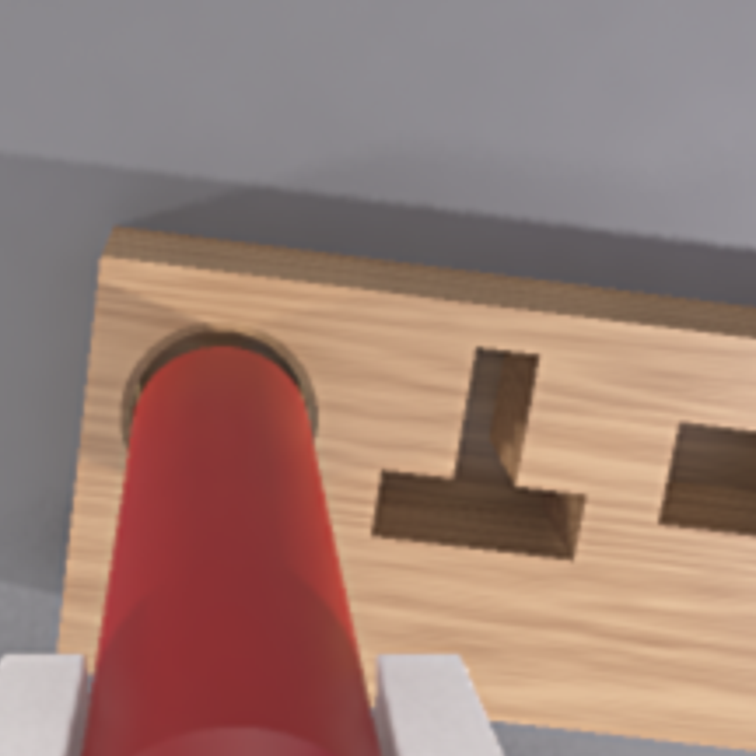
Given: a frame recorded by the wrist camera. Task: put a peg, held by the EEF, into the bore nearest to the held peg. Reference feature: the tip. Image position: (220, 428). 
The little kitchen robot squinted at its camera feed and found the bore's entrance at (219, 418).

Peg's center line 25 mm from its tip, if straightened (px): (220, 475)
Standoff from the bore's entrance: 6.2 mm

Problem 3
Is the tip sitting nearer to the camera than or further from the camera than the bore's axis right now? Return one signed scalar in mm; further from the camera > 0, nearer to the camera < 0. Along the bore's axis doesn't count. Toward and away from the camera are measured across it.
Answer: 0.0

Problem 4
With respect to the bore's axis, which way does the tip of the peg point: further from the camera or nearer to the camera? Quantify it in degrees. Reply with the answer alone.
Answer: 1° nearer
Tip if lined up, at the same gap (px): (219, 428)
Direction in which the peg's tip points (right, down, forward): [-0.01, -0.26, 0.97]
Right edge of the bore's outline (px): (307, 418)
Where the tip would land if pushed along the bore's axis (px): (220, 418)
